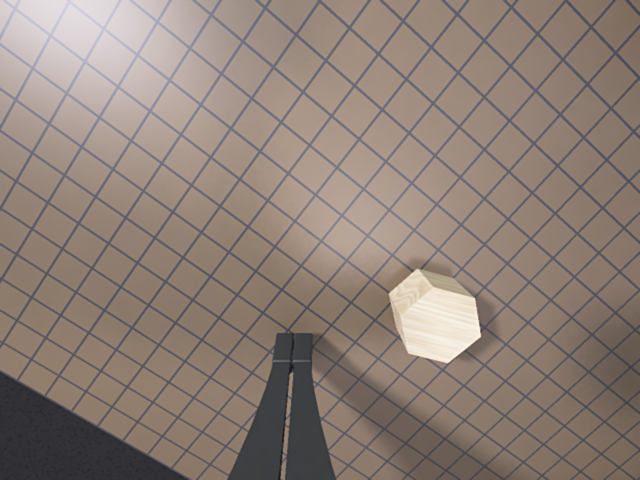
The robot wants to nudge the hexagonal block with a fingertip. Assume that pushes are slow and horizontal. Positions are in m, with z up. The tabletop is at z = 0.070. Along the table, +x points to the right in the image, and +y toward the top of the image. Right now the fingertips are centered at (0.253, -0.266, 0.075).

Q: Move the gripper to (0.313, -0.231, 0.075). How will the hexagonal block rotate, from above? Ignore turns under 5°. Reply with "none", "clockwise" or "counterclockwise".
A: clockwise

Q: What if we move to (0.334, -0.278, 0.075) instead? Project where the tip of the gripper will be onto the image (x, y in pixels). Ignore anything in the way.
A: (456, 359)

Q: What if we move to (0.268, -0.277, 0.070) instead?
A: (326, 351)

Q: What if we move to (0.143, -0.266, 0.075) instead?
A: (69, 340)

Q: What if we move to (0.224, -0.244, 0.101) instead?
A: (219, 324)

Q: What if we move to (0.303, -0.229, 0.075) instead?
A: (401, 265)
